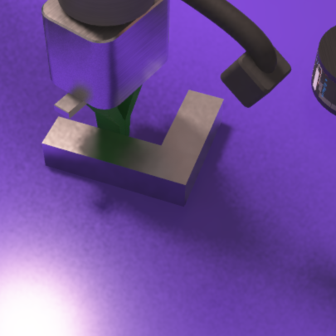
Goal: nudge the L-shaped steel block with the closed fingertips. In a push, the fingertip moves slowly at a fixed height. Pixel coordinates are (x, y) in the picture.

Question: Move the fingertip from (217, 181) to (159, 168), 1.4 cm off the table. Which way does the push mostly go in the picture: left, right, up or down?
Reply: left

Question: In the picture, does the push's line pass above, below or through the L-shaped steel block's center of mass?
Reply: Below it

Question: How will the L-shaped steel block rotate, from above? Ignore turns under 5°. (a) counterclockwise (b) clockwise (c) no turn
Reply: b
